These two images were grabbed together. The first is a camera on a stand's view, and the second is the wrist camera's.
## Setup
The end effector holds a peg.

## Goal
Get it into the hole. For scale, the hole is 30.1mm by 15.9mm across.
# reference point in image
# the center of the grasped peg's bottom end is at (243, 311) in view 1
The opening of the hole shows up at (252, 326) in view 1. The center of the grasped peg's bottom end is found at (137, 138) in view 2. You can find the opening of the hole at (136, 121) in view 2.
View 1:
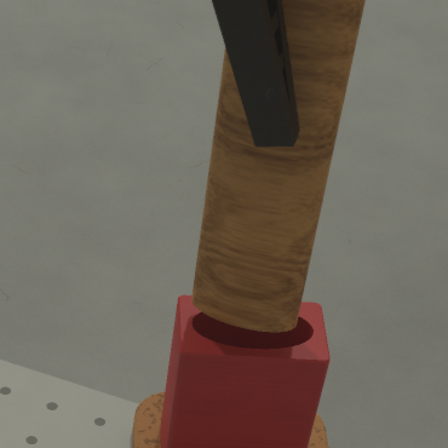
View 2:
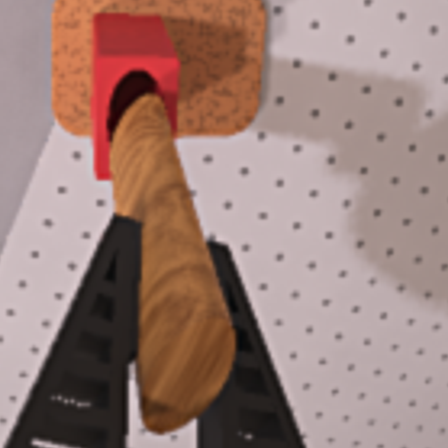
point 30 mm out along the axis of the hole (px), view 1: (271, 229)
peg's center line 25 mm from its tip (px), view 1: (257, 229)
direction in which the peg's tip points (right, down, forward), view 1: [-0.05, 0.72, 0.70]
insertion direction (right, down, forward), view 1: [-0.06, 0.72, 0.69]
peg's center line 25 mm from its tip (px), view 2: (145, 182)
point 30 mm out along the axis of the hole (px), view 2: (146, 170)
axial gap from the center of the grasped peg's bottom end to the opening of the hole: 4.8 mm
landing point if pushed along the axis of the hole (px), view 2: (135, 131)
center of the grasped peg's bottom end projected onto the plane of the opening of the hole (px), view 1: (240, 325)
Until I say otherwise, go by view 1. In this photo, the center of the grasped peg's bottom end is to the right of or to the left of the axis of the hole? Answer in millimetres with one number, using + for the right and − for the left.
-2.9
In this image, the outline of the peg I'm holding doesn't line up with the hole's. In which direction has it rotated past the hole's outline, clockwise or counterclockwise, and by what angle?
Clockwise, 19°.
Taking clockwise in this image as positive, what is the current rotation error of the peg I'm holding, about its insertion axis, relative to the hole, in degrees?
+19°
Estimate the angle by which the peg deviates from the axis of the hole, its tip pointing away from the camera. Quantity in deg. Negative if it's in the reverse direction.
0
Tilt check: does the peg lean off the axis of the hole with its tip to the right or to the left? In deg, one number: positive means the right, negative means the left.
1
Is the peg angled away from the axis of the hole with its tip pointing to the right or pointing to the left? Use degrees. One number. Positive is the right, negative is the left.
1
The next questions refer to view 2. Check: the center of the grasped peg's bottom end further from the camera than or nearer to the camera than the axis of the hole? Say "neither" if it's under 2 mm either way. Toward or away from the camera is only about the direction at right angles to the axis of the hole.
further
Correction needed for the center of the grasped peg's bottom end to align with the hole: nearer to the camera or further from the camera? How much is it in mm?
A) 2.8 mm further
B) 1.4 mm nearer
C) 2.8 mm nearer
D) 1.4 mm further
C
